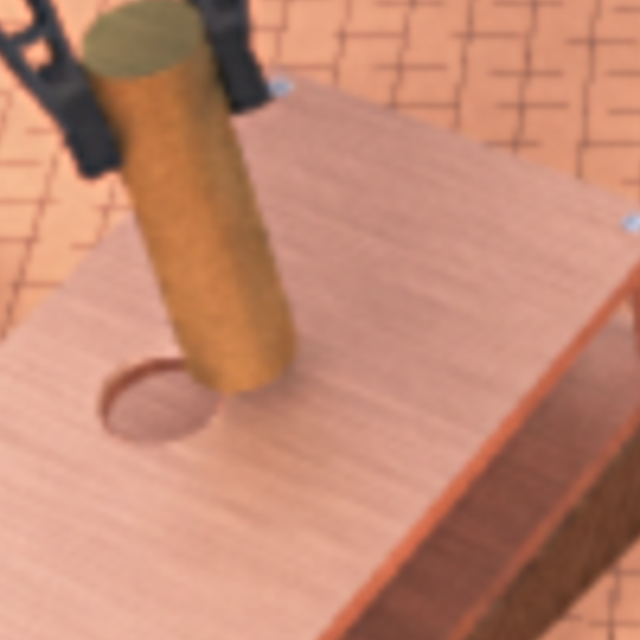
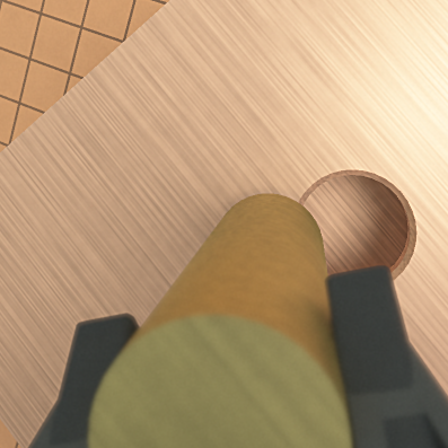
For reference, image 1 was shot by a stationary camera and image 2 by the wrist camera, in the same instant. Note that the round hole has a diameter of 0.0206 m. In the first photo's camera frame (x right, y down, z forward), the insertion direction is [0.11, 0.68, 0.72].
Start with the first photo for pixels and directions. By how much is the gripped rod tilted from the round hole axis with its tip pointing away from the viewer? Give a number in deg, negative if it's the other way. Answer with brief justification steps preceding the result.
Tip at (241, 350)
50 mm back along its center line: (172, 135)
If it were straight, that would be at (188, 137)
The difference has a component of 5.8 px away from the viewer
At about 4.1 px/mm, that's 5.8 / 4.1 = 1.4 mm
Its tail end leans asin(1.4 / 50) = 2° that way, so its tip points toward the viewer
=> -2
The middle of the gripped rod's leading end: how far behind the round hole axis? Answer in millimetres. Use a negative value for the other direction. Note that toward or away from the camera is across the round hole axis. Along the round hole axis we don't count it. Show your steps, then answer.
Tip at (241, 350), round hole at (161, 396)
Gap along the axis ≈ 2.3 mm
Pushed straight in, it lands at (244, 359)
Its miss has a component of 14.3 px away from the viewer
Scale that way ≈ 4.13 px/mm
Offset = 14.3 / 4.13 = 3.5 mm
=> 3.5
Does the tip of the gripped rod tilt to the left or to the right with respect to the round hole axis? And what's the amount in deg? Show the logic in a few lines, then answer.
Tip at (241, 350)
50 mm back along its center line: (172, 135)
If it were straight, that would be at (188, 137)
The difference has a component of 14.4 px to the left
At about 6.2 px/mm, that's 14.4 / 6.2 = 2.3 mm
Its tail end leans asin(2.3 / 50) = 3° that way, so its tip points to the right
=> 3° right
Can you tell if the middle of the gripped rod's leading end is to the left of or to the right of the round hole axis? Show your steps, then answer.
Tip at (241, 350), round hole at (161, 396)
Gap along the axis ≈ 2.3 mm
Pushed straight in, it lands at (244, 359)
Its miss has a component of 89.7 px to the right
Scale that way ≈ 5.86 px/mm
Offset = 89.7 / 5.86 = 15.3 mm
=> right
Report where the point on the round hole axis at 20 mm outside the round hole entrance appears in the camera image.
(138, 314)
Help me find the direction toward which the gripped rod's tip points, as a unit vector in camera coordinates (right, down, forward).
[0.16, 0.69, 0.71]
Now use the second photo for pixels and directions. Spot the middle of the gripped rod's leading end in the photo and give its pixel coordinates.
(268, 248)
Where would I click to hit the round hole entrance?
(353, 231)
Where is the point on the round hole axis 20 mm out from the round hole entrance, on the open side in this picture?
(356, 251)
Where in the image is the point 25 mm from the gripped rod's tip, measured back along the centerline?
(259, 284)
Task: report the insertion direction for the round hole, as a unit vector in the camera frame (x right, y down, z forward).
[0.15, 0.02, 0.99]
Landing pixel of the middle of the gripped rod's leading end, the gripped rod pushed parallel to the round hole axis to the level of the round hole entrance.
(269, 245)
